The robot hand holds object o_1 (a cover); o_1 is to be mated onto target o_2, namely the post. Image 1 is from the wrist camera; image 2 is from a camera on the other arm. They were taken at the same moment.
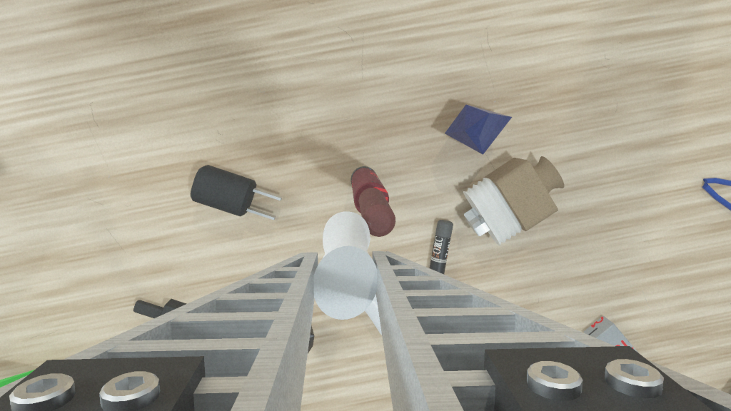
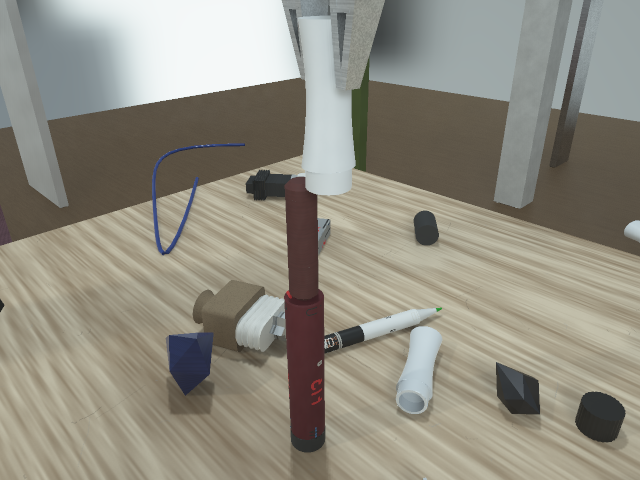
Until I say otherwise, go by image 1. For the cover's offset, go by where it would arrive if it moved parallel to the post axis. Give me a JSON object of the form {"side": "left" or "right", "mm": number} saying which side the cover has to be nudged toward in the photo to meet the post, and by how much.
{"side": "right", "mm": 12.0}

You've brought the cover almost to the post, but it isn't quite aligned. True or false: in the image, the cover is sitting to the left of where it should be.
True

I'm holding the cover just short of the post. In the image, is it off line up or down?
down
